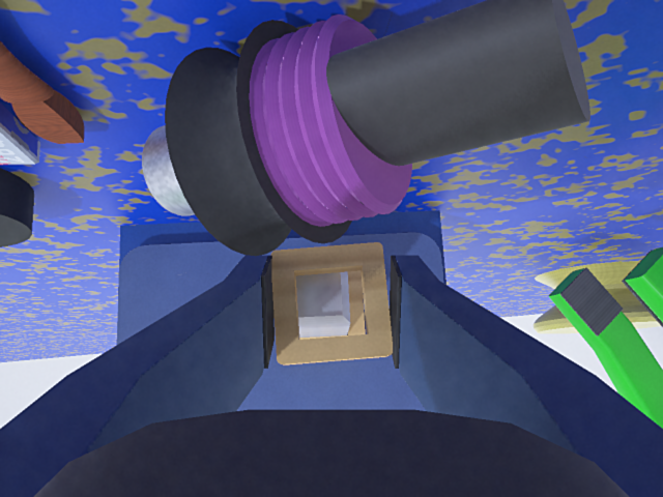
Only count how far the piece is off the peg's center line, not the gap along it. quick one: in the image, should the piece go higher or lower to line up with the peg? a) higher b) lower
a
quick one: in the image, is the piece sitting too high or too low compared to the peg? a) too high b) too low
b
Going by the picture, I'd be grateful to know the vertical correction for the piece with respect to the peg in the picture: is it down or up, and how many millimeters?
Up, 3.6 mm
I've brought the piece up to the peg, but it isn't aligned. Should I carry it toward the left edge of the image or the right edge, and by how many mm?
The left edge, 3.6 mm
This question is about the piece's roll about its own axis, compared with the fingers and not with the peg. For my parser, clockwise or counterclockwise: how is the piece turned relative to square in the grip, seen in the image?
counterclockwise
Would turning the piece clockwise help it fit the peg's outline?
Yes.
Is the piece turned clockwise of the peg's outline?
No.
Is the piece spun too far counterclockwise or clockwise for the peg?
Counterclockwise
